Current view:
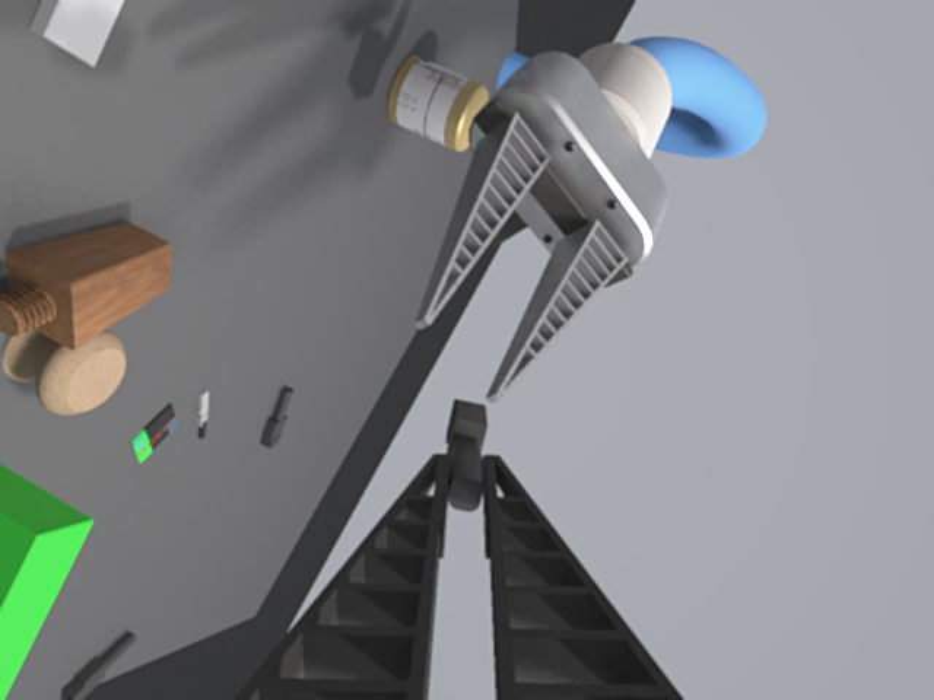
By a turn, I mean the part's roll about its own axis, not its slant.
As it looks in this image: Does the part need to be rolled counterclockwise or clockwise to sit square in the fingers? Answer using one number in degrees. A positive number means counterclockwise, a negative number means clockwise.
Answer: 11
